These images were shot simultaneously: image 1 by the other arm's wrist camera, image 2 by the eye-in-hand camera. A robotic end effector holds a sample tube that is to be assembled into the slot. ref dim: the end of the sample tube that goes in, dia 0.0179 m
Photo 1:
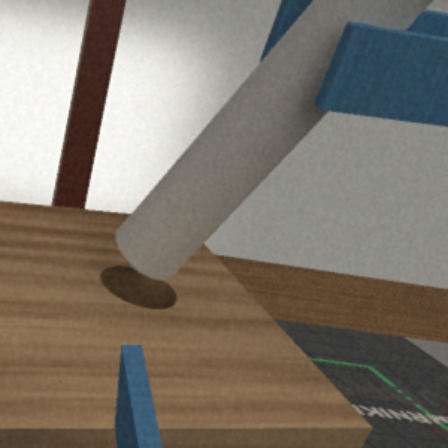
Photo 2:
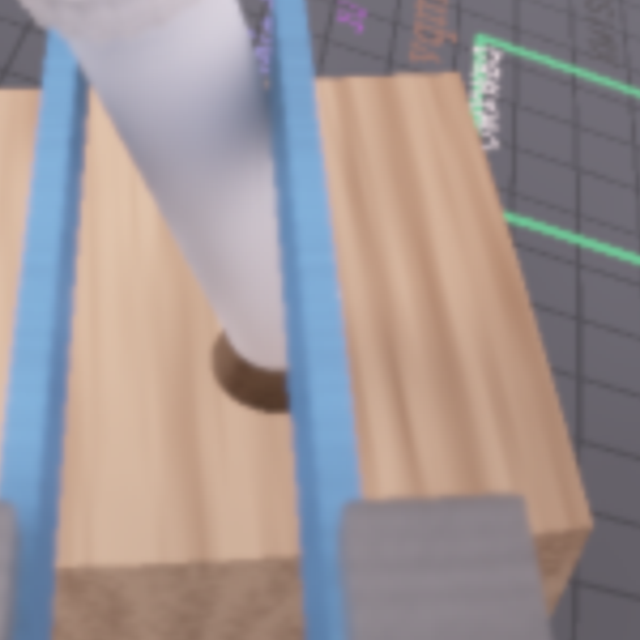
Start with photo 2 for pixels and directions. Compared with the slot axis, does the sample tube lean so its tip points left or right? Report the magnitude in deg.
13 degrees right
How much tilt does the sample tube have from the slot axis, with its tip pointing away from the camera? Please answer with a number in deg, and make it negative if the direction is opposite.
15
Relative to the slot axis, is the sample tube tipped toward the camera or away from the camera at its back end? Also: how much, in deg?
15 degrees toward
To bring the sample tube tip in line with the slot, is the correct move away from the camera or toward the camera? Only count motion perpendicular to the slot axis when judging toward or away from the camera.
toward
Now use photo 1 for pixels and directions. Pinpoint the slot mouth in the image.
(138, 287)
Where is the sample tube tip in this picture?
(142, 255)
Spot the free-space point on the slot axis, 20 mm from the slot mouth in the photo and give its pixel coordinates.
(165, 217)
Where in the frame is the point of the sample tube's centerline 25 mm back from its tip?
(207, 184)
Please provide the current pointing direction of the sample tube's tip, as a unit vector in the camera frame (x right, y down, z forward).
[-0.51, 0.60, 0.61]
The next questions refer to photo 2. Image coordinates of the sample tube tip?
(285, 317)
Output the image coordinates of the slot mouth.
(277, 360)
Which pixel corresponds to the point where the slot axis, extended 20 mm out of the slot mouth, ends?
(284, 275)
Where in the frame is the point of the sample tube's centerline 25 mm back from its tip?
(251, 241)
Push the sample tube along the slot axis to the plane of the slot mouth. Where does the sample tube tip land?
(282, 351)
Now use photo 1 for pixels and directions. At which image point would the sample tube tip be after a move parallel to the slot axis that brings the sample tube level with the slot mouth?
(131, 284)
